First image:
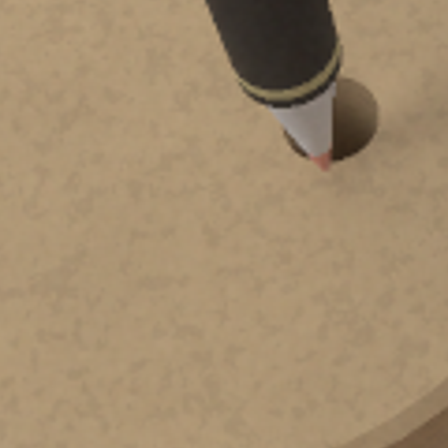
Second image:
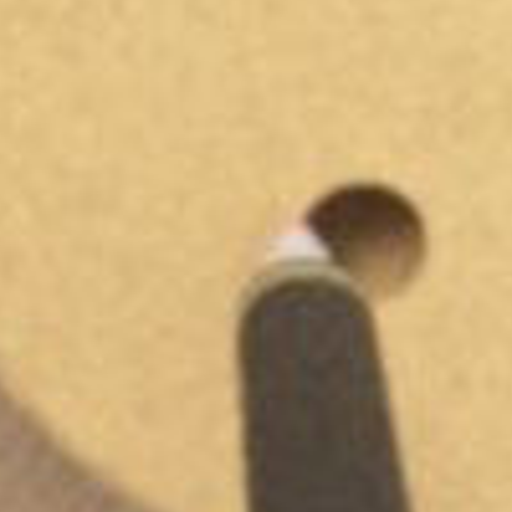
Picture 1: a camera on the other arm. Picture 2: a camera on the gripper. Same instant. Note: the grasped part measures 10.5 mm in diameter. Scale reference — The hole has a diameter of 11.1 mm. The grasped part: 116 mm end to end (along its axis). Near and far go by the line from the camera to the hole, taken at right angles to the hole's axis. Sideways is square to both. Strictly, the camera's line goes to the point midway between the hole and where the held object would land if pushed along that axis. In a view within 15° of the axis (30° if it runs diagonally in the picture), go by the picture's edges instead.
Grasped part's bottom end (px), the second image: [292, 222]
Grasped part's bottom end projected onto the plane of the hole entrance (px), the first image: [325, 167]

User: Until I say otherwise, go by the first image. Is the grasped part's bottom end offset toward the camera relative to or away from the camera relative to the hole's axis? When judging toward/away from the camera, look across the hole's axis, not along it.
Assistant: Toward

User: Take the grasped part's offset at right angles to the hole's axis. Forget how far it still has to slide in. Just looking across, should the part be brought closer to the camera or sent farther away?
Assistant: farther away
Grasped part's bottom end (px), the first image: [325, 167]
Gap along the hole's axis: 0.0002 m
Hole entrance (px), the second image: [362, 243]
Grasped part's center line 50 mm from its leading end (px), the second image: [324, 483]

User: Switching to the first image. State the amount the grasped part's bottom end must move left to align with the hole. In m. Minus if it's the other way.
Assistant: -0.0021
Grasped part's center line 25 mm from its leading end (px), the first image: [283, 45]
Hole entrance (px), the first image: [330, 118]
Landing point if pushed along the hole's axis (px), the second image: [292, 222]
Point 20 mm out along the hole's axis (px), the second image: [381, 337]
